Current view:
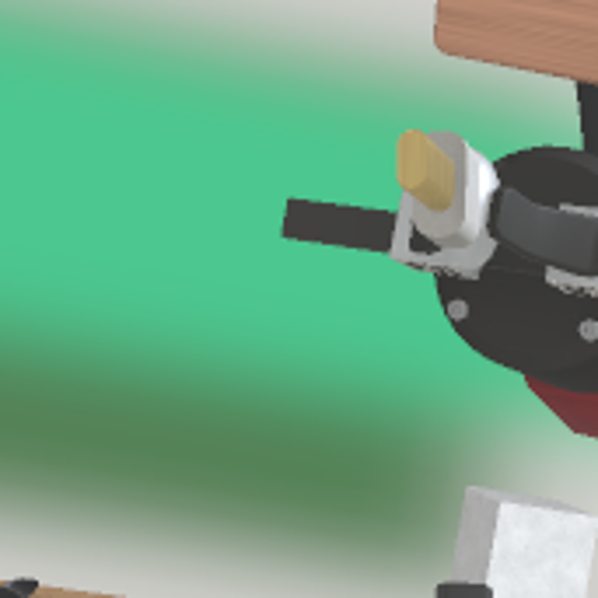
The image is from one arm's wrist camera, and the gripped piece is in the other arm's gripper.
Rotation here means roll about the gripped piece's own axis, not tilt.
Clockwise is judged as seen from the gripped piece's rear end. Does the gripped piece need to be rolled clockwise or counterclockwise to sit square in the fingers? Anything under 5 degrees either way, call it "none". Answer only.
counterclockwise

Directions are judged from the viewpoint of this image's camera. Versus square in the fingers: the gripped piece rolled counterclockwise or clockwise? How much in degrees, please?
counterclockwise, 10 degrees

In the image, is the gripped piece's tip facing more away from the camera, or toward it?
toward
